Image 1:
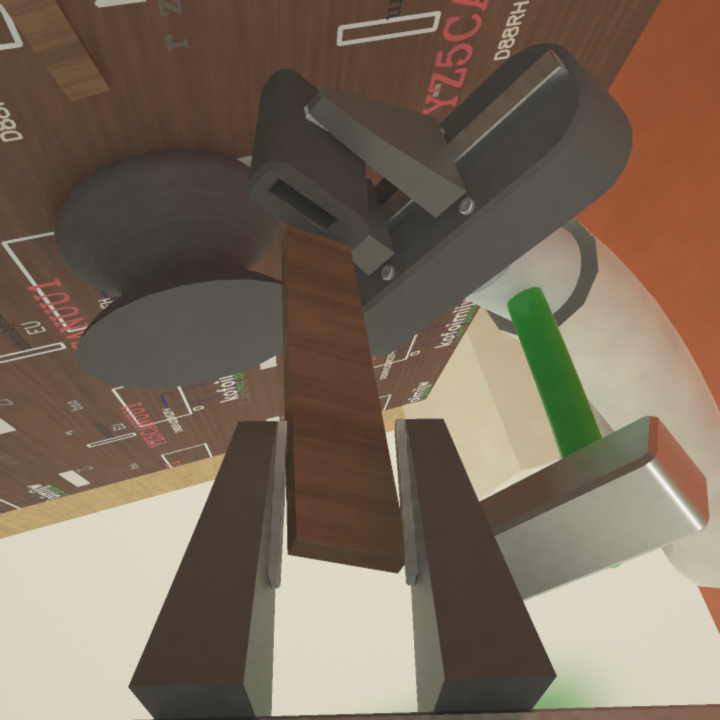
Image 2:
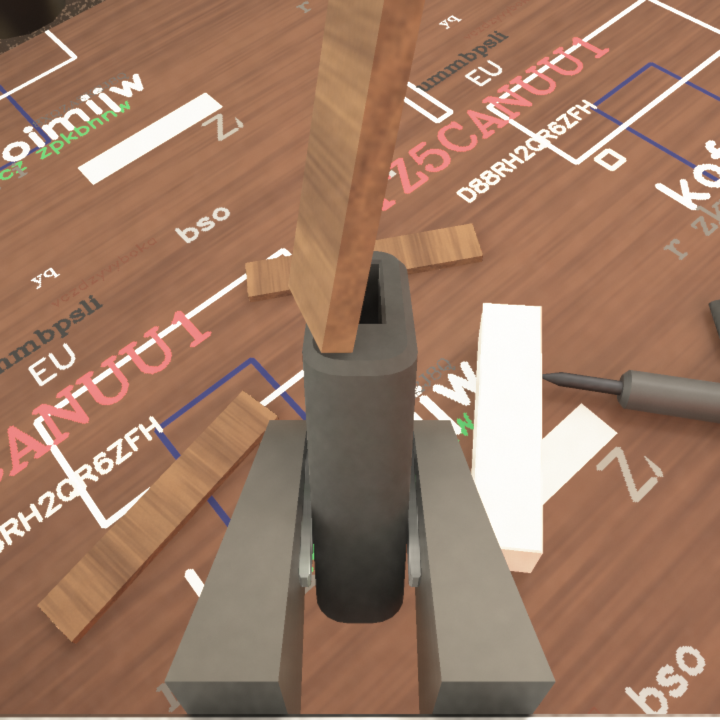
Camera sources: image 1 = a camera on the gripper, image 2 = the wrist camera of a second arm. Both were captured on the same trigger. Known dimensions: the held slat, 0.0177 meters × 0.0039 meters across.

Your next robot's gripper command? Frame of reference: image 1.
Tilt the held slat's rear end 3.4° left and 10.5° away from the camera, pivoting on its leading end. Roll it 17.7° clockwise, as seen from its rear end. Move the held slat 3.5 mm left and 10.3 mm toward the camera. Then push it straight in.
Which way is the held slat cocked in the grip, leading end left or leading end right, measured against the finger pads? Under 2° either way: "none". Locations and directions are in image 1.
left
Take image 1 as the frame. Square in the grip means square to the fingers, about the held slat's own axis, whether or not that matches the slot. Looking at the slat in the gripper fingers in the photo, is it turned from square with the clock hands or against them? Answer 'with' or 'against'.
with
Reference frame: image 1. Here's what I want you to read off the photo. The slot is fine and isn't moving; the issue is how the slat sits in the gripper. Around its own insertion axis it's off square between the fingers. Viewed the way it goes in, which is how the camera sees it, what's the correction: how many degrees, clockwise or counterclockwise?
23.0 degrees counterclockwise
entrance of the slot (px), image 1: (303, 206)
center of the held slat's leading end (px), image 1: (315, 241)
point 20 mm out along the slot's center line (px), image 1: (300, 258)
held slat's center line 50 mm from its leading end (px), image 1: (328, 360)
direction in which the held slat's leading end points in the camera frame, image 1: [-0.10, -0.61, 0.78]
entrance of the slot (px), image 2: (365, 288)
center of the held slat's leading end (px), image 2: (317, 318)
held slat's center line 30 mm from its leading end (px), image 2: (360, 69)
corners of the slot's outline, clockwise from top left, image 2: (350, 260), (379, 260), (382, 322), (348, 322)
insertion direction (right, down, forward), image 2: [0.00, 0.83, 0.56]
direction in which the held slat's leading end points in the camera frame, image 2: [-0.18, 0.85, 0.50]
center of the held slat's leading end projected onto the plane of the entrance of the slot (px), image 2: (317, 321)
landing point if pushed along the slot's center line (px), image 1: (316, 240)
